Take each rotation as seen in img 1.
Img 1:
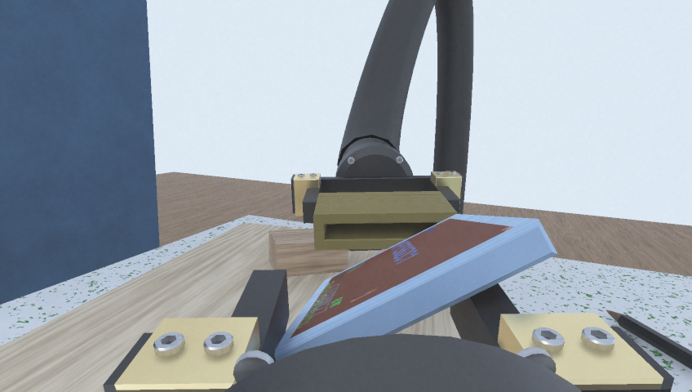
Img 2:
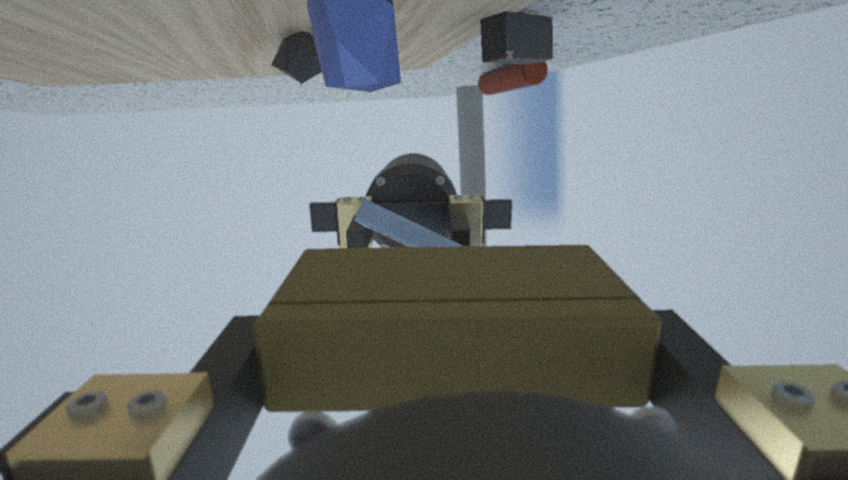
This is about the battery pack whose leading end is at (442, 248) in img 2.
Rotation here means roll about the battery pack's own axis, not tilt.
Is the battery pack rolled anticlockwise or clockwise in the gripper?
anticlockwise

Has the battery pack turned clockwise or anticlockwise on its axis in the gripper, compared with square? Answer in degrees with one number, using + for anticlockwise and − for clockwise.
26
